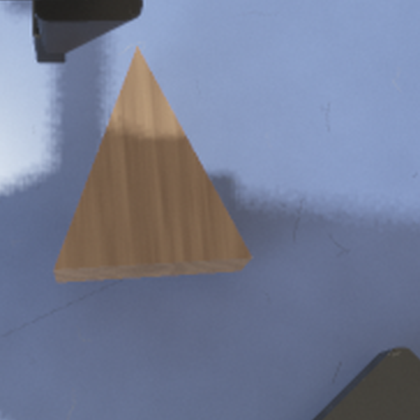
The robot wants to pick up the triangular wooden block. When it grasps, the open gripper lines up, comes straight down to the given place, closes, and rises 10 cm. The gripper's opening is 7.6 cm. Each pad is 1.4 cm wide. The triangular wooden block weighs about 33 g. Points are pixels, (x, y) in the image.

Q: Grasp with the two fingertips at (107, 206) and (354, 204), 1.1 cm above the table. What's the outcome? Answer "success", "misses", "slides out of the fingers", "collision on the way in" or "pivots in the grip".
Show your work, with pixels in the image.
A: Way in: a finger hits the triangular wooden block at (87, 221).
Answer: collision on the way in
